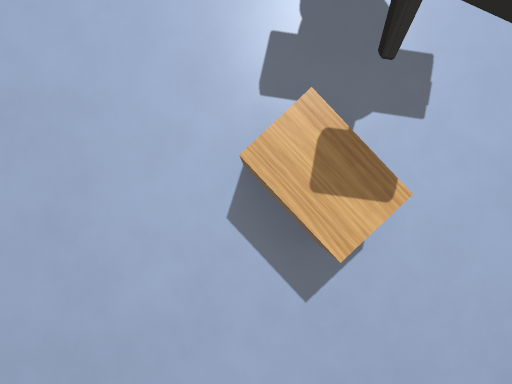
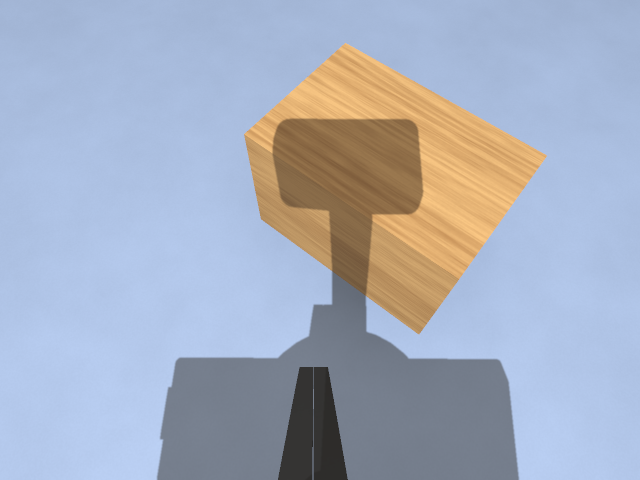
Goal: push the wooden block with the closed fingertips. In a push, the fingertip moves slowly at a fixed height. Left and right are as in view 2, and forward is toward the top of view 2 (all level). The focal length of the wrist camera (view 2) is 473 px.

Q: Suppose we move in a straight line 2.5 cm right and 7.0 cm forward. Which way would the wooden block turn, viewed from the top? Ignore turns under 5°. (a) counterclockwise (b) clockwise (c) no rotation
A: c
